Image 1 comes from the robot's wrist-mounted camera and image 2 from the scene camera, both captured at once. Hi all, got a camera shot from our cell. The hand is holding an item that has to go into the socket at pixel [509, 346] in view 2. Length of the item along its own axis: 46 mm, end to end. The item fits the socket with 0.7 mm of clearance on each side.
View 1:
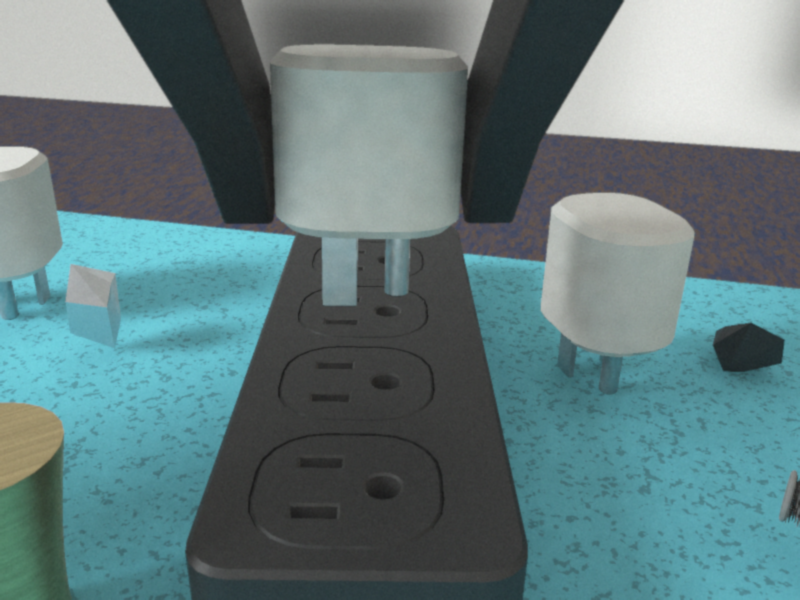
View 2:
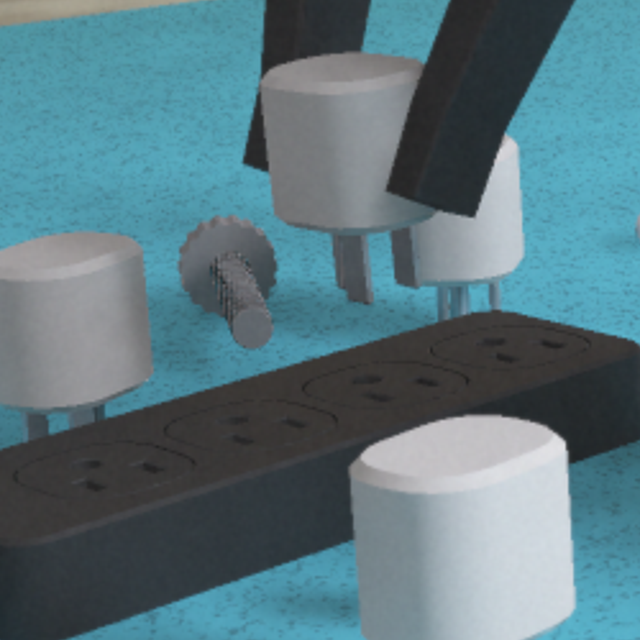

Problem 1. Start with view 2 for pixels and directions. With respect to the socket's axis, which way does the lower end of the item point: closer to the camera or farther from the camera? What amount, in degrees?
farther, 0.8°

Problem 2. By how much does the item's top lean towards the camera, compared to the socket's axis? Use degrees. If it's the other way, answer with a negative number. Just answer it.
0.8

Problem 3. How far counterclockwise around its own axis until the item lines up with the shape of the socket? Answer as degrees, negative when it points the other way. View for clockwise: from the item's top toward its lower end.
-2.0

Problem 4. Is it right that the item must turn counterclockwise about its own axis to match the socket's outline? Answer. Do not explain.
no

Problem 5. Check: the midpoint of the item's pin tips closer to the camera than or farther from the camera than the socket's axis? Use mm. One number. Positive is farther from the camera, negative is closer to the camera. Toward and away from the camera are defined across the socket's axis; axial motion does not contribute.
-20.7

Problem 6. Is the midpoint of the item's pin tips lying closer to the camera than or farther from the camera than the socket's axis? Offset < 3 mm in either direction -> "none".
closer

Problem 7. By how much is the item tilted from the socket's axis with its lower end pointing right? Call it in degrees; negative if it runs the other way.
1.8

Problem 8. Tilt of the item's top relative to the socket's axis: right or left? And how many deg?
left, 1.8°
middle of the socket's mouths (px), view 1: (347, 485)
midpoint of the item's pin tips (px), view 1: (366, 293)
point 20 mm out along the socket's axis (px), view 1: (346, 382)
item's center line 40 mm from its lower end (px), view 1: (369, 84)
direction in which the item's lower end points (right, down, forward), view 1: [-0.03, 0.92, 0.39]
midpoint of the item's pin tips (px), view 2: (367, 291)
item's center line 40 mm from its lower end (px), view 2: (347, 95)
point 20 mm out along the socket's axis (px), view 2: (504, 253)
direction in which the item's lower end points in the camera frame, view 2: [0.08, 0.97, 0.23]
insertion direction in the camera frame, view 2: [0.05, 0.98, 0.21]
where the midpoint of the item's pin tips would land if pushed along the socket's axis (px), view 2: (374, 384)
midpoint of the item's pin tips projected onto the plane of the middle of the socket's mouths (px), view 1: (366, 377)
